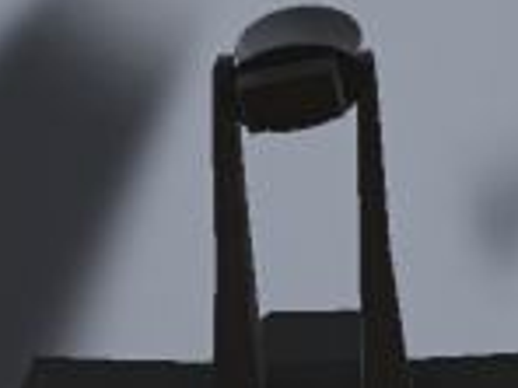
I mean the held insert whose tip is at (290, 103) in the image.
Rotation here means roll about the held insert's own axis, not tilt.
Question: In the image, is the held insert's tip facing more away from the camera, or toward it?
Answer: Toward
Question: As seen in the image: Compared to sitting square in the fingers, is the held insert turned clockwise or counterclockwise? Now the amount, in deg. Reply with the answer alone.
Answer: Counterclockwise, 10°
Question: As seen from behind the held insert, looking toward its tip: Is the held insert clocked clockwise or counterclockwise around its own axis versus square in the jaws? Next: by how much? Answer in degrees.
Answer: Clockwise, 10°
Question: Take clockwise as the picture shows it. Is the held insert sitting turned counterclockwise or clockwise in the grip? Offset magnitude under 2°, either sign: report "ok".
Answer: Counterclockwise
